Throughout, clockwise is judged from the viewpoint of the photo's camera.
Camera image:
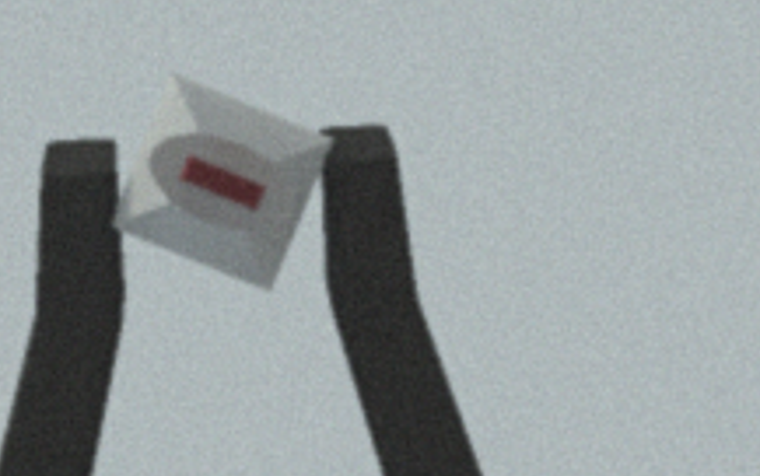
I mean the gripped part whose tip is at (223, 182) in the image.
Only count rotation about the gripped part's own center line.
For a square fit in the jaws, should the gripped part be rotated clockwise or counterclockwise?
counterclockwise
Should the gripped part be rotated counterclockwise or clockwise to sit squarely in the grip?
counterclockwise
